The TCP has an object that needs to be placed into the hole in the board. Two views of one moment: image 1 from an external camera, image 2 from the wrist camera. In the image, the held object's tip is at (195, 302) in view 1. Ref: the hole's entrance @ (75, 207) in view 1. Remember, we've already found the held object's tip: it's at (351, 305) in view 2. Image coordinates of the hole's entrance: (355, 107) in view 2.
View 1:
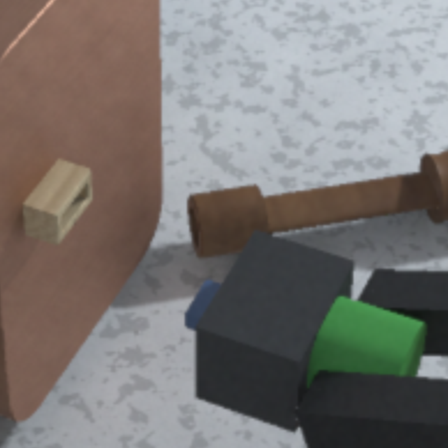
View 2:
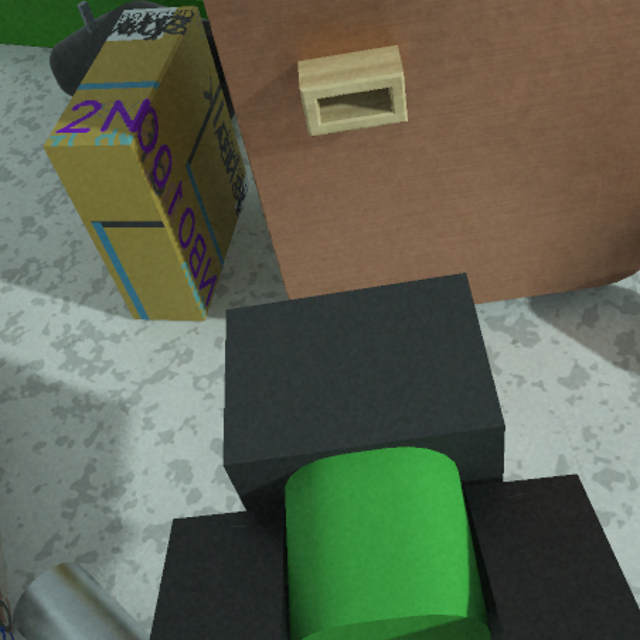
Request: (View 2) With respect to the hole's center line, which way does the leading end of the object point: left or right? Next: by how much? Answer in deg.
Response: left, 0.5°
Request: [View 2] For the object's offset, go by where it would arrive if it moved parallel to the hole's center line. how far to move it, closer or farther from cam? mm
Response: closer, 11 mm
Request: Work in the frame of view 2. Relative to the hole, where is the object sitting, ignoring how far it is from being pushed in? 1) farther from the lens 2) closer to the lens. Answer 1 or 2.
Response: 1
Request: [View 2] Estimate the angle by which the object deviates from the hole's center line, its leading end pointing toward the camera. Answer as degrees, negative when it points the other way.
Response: 0.0
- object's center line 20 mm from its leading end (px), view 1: (292, 335)
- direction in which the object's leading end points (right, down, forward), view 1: [-0.91, -0.27, 0.31]
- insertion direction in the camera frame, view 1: [-0.91, -0.28, 0.32]
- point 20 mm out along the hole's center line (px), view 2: (368, 200)
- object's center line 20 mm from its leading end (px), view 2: (367, 439)
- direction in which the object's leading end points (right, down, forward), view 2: [-0.07, -0.75, 0.65]
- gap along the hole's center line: 28 mm
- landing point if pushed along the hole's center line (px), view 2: (336, 169)
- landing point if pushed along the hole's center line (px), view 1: (67, 259)
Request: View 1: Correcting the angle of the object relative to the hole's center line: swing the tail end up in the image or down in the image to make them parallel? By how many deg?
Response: down, 0.4°
